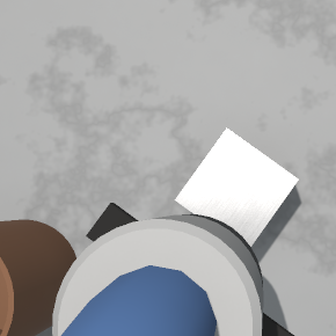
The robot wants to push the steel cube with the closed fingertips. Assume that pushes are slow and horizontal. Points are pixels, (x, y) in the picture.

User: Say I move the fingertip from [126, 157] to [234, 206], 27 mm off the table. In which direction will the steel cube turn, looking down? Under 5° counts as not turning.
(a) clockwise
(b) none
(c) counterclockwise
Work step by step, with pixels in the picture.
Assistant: In the picture, it goes mostly right.
The center of mass is at [239, 190].
The push's line passes below the center of mass.
Pushing right, below the center of mass, turns it counterclockwise.
Answer: c
